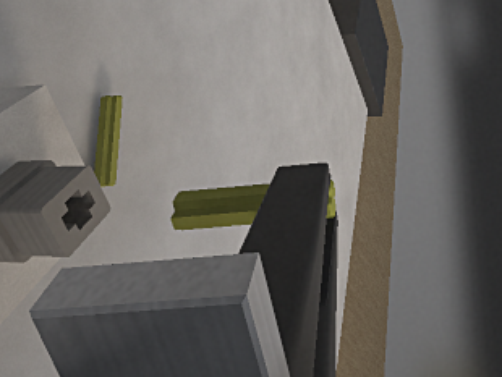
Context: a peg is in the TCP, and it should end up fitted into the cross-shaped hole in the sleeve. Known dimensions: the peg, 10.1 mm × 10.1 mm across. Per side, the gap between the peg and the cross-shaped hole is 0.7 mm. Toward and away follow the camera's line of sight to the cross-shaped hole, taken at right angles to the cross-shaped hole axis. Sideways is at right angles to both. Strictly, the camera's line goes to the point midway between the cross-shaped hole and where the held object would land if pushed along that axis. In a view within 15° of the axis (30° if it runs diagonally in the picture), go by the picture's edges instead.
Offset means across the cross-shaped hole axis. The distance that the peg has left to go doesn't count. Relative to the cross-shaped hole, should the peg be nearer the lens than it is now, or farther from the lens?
Farther
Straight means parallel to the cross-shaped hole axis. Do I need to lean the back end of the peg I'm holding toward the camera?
Yes.
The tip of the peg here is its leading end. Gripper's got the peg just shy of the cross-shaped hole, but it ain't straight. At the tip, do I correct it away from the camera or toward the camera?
Away
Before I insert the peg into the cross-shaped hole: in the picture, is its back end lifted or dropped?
Lifted
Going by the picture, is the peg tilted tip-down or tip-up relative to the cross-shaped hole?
tip-down
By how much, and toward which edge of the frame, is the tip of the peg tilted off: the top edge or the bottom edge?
5° toward the bottom edge
